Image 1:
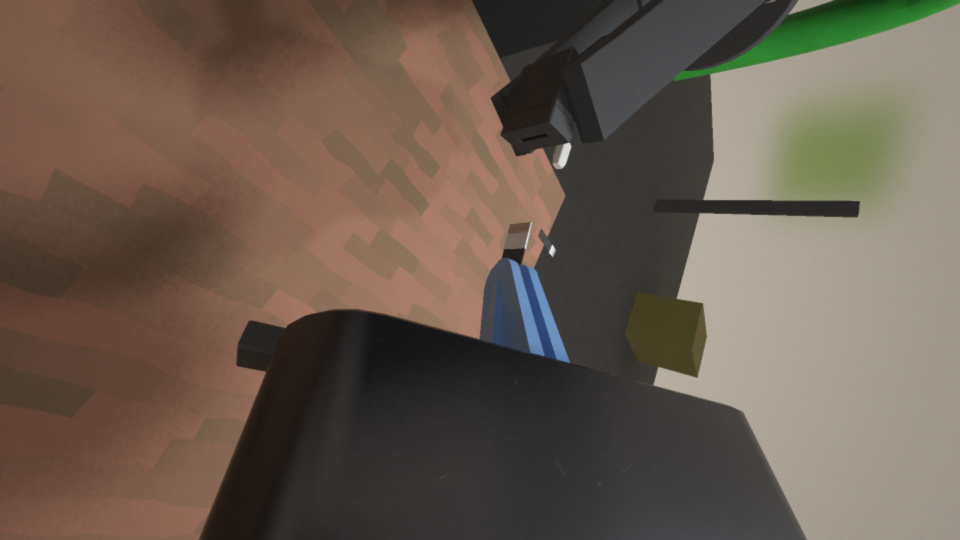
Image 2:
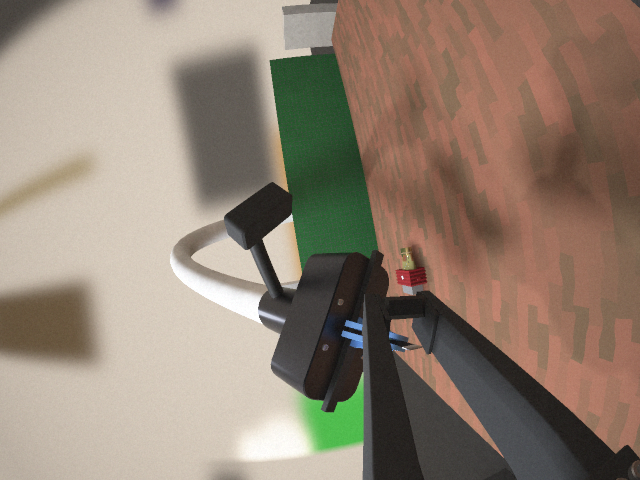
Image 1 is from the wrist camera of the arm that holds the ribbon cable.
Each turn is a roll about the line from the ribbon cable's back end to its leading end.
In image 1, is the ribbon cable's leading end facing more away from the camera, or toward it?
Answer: away
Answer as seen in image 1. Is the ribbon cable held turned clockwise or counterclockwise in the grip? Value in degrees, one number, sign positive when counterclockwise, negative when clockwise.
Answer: -24
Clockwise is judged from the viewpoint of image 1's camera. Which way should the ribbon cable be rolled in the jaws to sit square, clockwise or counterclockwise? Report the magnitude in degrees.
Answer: 24° counterclockwise
